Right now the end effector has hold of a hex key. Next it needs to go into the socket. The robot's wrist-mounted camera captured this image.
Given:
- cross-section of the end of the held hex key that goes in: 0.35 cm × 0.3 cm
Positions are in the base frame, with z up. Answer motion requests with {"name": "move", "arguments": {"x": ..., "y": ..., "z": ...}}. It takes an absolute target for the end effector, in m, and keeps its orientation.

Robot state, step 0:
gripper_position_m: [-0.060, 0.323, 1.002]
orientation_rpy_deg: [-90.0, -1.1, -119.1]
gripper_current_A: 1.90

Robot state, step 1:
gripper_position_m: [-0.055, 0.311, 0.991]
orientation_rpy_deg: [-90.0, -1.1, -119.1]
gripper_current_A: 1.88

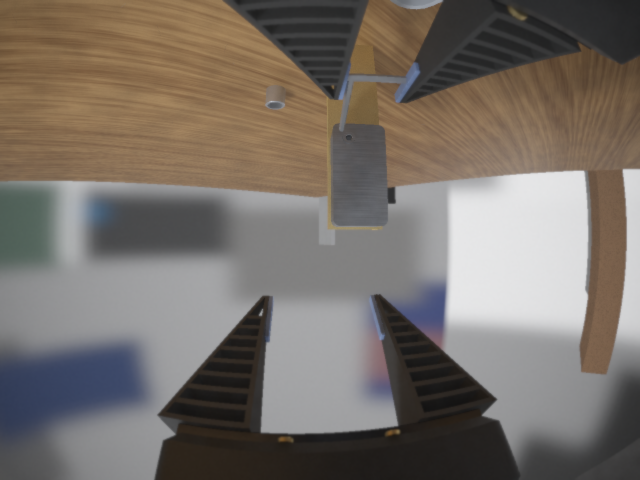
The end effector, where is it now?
[-0.055, 0.311, 0.991]
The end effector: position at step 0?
[-0.060, 0.323, 1.002]
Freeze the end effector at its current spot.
{"name": "move", "arguments": {"x": -0.055, "y": 0.311, "z": 0.991}}
